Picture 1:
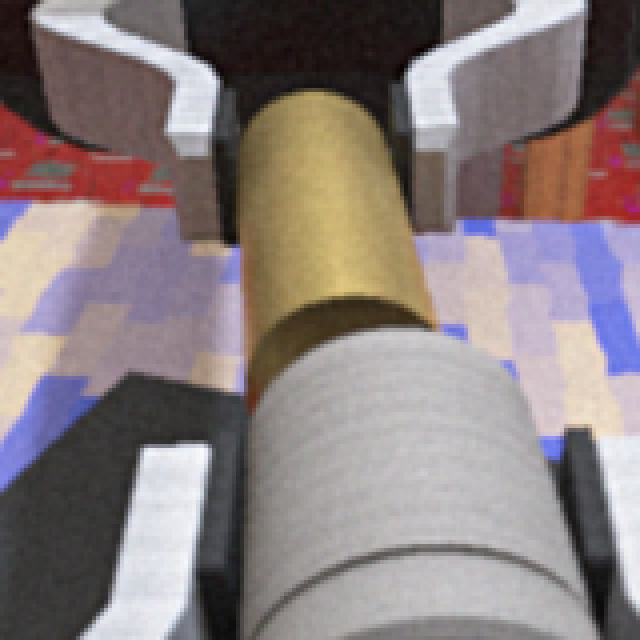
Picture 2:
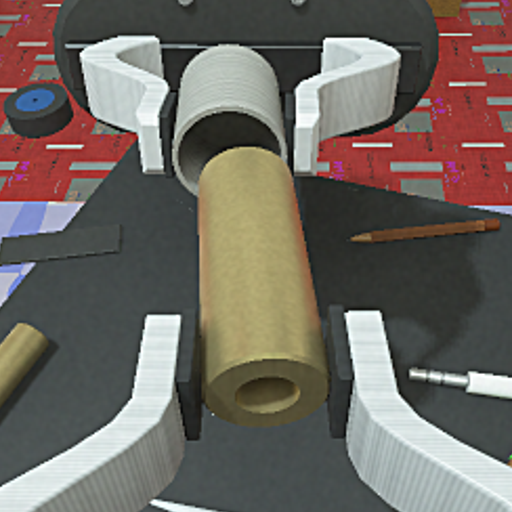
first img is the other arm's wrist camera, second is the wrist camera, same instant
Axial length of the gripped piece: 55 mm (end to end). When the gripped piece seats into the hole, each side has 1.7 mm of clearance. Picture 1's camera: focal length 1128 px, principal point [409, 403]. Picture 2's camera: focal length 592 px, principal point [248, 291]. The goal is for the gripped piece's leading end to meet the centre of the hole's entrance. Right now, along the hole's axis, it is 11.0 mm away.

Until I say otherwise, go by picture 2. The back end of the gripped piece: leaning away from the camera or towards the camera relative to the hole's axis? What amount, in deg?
away, 2 degrees

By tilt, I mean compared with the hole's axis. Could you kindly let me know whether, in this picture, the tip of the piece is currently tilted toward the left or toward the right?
The tip is tilted toward the left.

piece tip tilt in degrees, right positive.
-2

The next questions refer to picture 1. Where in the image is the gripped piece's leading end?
[349, 385]

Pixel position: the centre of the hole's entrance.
[392, 448]

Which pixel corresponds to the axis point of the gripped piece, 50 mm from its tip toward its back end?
[315, 178]

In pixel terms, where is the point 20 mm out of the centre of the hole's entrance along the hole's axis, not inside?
[376, 328]

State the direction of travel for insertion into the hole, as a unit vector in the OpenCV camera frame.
[0.10, 0.62, -0.78]

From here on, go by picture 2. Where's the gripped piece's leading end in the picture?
[245, 187]

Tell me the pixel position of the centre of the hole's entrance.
[229, 159]

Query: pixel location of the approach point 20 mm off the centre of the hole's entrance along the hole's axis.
[230, 210]

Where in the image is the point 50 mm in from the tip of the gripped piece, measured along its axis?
[264, 371]

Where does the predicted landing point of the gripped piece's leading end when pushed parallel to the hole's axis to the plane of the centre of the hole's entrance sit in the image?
[244, 160]

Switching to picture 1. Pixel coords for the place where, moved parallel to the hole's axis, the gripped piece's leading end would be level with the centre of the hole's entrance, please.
[355, 455]
